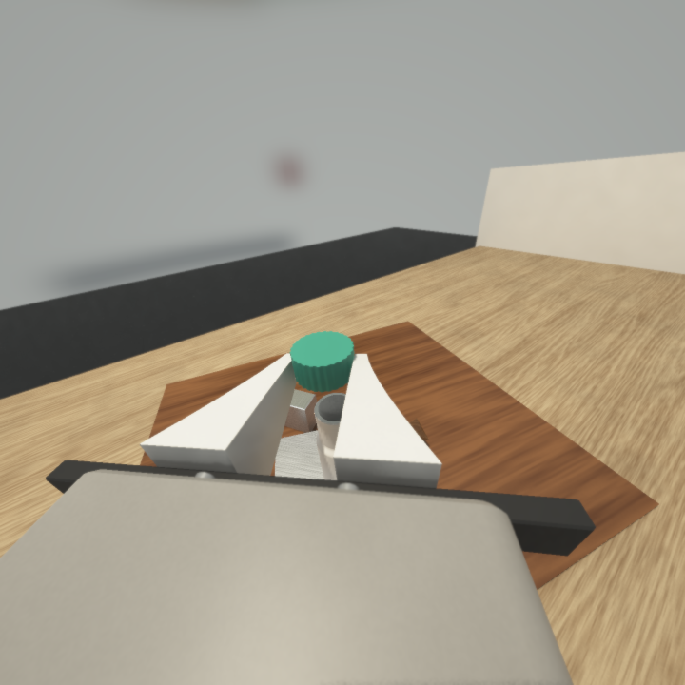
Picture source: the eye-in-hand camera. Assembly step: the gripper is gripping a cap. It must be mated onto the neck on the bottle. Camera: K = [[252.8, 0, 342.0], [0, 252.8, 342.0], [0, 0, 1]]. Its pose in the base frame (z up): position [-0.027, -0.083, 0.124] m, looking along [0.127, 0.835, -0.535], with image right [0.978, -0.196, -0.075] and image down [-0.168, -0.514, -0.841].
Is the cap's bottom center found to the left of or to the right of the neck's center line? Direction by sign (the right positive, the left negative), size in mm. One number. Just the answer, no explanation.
-2.5
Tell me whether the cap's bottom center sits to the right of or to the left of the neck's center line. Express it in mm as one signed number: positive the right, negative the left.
-2.5
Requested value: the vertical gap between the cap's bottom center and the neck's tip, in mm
24.3 mm
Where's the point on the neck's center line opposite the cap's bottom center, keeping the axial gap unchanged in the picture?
[330, 369]
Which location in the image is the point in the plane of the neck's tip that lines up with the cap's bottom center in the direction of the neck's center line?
[330, 409]
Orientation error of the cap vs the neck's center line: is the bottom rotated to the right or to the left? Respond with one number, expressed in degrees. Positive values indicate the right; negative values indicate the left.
0.1
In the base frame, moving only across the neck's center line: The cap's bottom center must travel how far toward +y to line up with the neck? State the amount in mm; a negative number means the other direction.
0.6
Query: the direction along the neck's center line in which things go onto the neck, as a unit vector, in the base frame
[0.00, 0.00, -1.00]
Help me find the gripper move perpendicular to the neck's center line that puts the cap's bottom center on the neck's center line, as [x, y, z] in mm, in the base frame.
[2.6, 0.6, 0.0]
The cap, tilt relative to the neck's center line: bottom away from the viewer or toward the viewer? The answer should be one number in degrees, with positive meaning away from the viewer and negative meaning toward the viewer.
0.0
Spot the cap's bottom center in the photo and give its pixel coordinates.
[325, 371]
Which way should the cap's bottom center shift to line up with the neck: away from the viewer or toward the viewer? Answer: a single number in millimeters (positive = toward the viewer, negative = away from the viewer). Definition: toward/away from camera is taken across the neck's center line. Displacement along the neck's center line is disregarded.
-0.8
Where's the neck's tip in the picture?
[335, 407]
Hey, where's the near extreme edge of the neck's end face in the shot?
[338, 423]
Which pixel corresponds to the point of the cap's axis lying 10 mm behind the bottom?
[322, 353]
